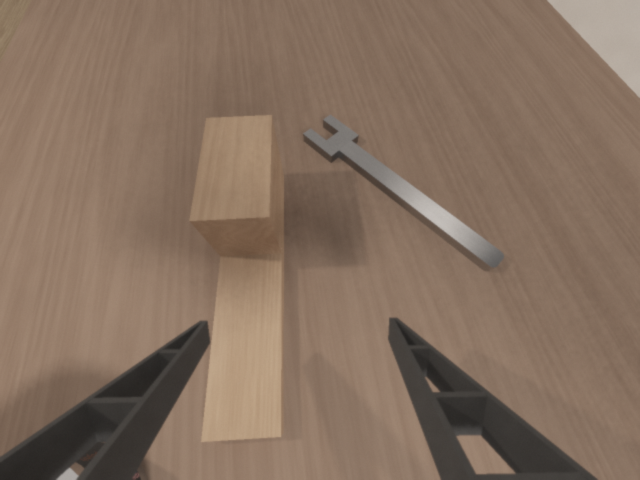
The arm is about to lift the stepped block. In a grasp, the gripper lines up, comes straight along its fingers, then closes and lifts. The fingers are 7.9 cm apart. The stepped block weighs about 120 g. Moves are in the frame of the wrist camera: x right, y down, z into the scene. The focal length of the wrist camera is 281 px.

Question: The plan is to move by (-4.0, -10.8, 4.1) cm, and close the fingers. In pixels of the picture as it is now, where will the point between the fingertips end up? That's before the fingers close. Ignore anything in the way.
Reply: (236, 123)

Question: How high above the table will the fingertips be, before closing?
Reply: 5.9 cm

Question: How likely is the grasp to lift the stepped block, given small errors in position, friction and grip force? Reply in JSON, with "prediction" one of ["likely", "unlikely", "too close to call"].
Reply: {"prediction": "too close to call"}

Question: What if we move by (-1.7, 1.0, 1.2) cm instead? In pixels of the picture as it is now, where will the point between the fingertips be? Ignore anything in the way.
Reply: (266, 341)

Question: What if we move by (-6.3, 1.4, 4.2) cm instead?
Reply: (196, 331)

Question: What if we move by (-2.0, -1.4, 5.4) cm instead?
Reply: (274, 281)

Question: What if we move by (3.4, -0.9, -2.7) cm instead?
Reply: (391, 328)

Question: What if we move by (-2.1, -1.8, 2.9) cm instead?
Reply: (264, 280)

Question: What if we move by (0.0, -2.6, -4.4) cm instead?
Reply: (287, 289)
